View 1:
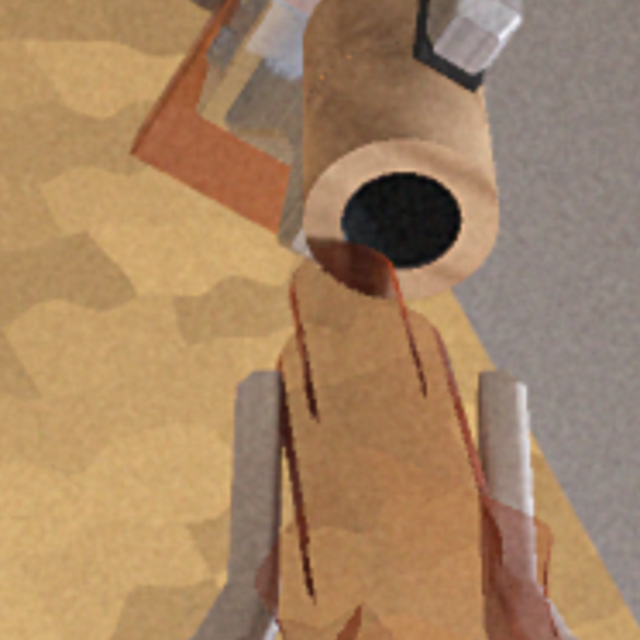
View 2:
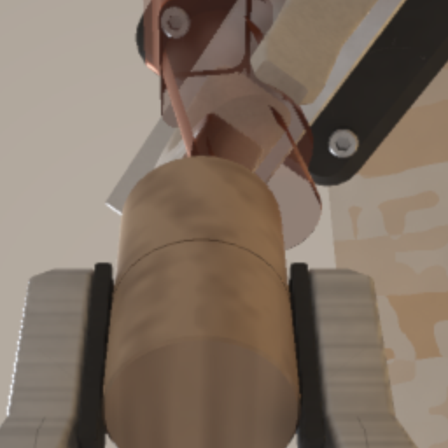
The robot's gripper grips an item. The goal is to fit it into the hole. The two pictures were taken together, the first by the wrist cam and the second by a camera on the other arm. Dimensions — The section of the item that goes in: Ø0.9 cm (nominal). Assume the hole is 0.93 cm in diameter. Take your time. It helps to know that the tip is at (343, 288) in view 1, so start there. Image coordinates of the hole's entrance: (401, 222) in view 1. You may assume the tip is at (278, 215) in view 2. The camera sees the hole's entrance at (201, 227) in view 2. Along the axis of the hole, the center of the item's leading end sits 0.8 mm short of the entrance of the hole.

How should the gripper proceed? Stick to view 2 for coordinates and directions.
Swing the item's rear end 9.1 degrees to the right, pivoting on its tip. Shift the item 0.76 cm to the left. Then push it straight in.
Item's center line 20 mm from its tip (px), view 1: (373, 423)
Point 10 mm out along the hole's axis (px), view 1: (406, 298)
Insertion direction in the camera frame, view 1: [-0.02, -0.65, 0.76]
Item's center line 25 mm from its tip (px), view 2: (232, 103)
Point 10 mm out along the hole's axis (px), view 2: (201, 175)
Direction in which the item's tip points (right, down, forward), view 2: [0.16, 0.61, -0.77]
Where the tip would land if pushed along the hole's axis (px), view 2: (278, 219)
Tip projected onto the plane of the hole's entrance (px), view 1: (343, 282)
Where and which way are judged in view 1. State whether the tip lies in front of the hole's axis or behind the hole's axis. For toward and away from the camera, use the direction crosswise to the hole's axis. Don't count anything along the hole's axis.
Behind
